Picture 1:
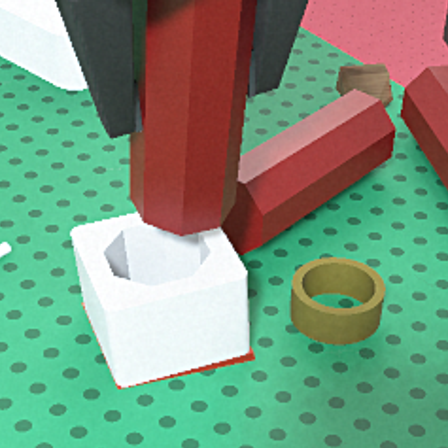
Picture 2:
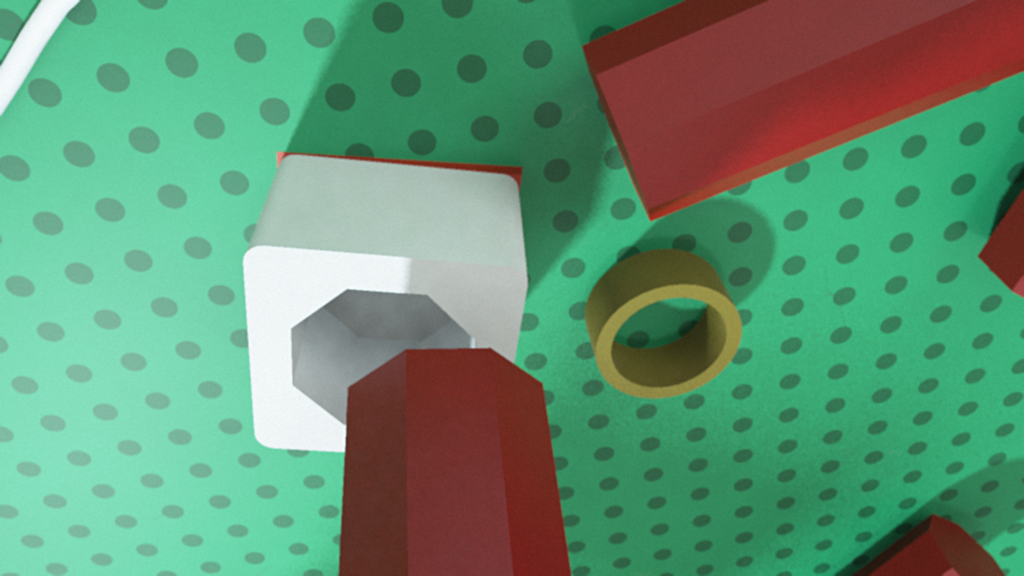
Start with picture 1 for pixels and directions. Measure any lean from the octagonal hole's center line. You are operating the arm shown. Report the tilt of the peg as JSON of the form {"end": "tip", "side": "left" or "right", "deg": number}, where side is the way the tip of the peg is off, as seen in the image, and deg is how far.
{"end": "tip", "side": "left", "deg": 6}

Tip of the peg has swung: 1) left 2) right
1

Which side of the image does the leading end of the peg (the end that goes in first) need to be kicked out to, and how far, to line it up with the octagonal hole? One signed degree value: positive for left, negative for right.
-6°

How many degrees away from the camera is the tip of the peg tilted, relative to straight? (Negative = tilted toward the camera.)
8°

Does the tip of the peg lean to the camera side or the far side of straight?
It leans to the far side, by 8°.

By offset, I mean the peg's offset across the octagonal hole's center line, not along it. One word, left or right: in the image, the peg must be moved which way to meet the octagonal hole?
left

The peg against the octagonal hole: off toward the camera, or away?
away
